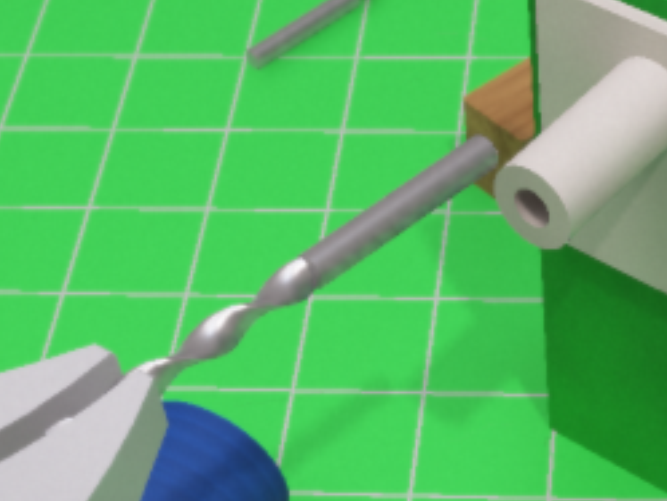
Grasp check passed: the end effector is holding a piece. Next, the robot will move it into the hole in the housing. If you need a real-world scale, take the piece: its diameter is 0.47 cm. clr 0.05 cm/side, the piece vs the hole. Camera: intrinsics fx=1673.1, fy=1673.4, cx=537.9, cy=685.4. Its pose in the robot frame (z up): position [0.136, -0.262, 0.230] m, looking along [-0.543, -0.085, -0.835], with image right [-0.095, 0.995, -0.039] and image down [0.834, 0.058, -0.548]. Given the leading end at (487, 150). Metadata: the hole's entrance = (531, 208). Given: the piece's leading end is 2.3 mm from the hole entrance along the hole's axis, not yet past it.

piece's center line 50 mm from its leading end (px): (178, 362)
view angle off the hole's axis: 54°
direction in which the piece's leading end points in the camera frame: [0.69, -0.61, 0.39]
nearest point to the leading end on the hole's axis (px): (521, 218)
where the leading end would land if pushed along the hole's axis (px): (498, 140)
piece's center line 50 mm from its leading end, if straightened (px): (213, 390)
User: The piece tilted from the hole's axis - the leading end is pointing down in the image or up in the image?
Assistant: down
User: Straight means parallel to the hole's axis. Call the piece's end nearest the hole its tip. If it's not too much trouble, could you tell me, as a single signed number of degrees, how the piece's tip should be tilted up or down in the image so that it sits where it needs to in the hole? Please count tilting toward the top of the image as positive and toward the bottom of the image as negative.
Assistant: +6°
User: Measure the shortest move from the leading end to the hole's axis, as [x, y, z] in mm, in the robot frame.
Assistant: [2.6, 4.2, -8.5]
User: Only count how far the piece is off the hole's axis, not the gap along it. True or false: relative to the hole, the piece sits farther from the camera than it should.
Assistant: False
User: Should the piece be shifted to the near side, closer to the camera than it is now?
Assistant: No
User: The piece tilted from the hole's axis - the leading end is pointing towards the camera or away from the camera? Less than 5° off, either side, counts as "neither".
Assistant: neither
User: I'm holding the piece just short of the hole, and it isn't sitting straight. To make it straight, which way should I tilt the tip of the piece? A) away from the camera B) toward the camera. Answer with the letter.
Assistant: A
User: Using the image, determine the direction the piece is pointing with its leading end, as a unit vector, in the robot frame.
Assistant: [-0.78, 0.62, -0.02]
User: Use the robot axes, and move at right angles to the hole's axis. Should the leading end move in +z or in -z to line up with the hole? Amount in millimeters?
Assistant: -z, 8.5 mm
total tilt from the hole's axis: 7°
